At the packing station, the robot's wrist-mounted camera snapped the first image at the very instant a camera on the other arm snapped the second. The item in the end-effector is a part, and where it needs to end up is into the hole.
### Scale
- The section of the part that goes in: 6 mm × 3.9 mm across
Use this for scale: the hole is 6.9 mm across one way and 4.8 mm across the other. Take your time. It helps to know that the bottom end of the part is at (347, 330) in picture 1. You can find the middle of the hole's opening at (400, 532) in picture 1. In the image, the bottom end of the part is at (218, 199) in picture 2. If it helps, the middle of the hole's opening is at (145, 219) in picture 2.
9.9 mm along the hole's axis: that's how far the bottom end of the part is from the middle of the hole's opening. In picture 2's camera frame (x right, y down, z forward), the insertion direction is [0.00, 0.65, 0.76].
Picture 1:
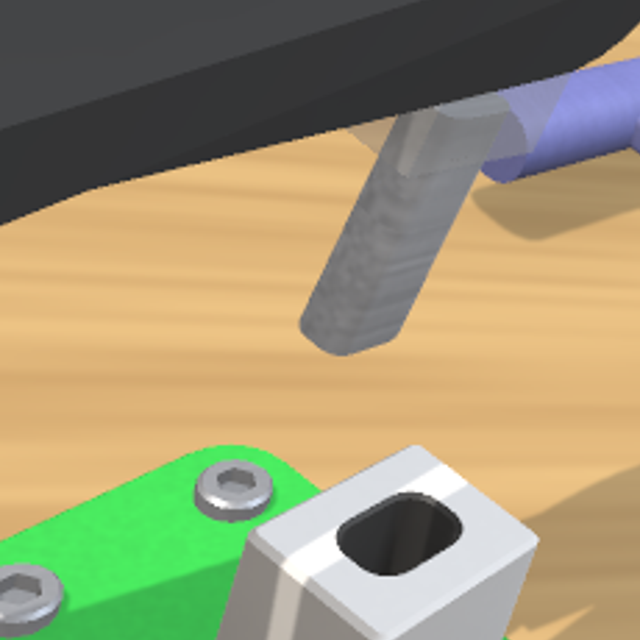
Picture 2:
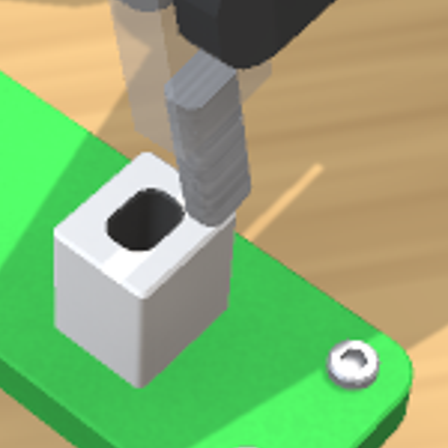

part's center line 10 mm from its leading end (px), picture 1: (414, 194)
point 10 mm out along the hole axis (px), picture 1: (444, 403)
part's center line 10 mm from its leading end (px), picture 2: (208, 130)
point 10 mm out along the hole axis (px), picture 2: (147, 149)
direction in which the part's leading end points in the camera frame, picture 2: [0.13, 0.59, 0.80]
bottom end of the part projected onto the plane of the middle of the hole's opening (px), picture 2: (213, 268)
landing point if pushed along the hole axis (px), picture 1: (308, 458)

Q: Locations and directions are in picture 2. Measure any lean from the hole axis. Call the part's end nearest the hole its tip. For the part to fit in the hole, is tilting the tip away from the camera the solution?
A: No

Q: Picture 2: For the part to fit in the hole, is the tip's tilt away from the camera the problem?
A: Yes

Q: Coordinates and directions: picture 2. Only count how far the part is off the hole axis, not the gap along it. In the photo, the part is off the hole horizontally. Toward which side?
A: The right side

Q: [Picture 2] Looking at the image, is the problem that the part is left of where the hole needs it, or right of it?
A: It's right of it.

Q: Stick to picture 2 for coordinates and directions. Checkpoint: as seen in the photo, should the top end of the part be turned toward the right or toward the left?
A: right

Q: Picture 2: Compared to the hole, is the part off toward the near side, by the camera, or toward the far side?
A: Toward the near side, 5.1 mm.

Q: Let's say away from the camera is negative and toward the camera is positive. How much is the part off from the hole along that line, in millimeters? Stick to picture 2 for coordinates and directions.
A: +5.1 mm

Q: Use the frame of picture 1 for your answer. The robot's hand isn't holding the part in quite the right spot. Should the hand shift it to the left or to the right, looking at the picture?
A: It should shift it to the right.

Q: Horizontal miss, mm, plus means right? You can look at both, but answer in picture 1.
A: -6.5 mm
